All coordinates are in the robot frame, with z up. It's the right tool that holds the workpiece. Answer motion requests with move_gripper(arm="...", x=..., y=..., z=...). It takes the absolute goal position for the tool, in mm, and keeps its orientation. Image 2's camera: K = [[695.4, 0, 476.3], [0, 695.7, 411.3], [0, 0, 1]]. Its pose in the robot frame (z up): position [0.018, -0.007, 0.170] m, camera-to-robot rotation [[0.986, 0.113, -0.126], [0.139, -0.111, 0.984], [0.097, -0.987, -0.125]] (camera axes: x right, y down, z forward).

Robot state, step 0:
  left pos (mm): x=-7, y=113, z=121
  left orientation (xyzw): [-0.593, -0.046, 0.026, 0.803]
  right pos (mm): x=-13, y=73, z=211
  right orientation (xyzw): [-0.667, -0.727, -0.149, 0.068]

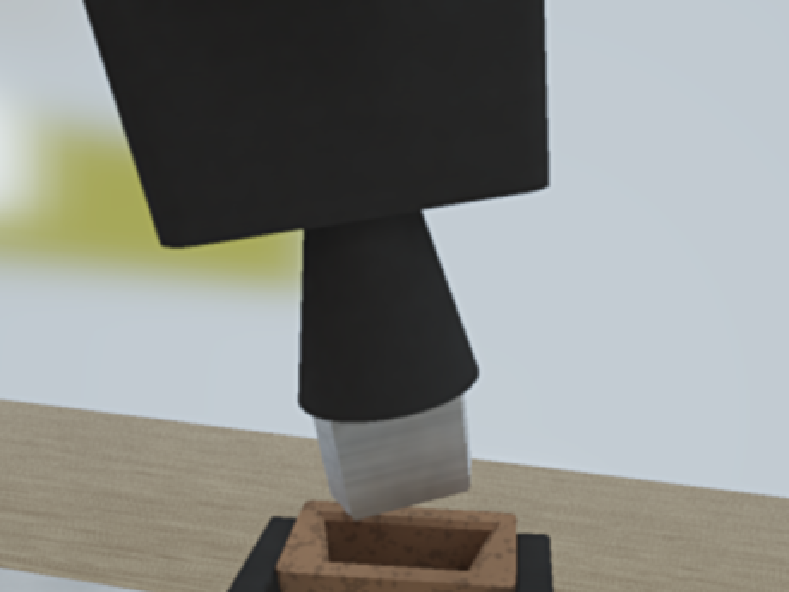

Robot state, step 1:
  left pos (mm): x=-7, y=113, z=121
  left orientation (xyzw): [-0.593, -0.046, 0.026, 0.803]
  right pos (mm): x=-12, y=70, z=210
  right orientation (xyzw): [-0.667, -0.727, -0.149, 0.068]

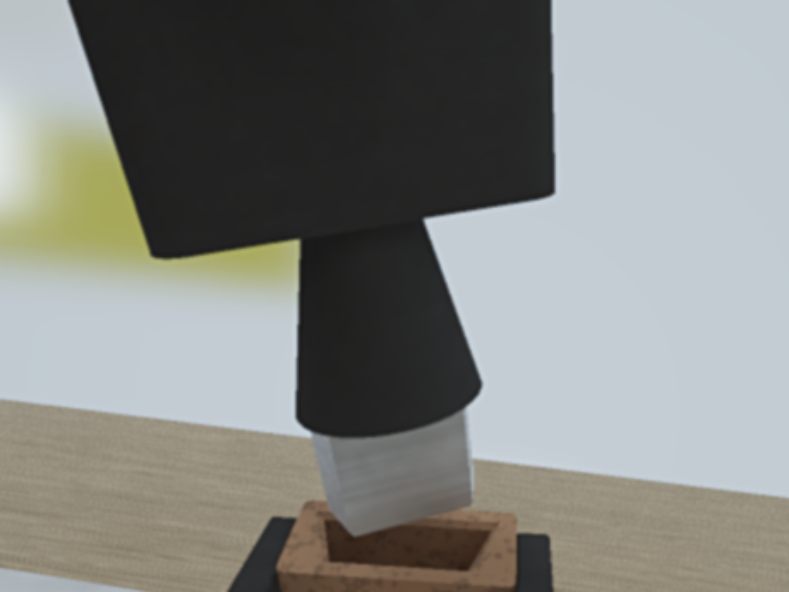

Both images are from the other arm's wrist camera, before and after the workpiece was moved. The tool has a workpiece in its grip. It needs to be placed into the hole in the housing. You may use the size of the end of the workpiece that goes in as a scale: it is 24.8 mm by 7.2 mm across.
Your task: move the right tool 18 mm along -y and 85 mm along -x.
move_gripper(arm="right", x=-97, y=52, z=210)

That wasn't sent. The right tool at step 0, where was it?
x=-13, y=73, z=211
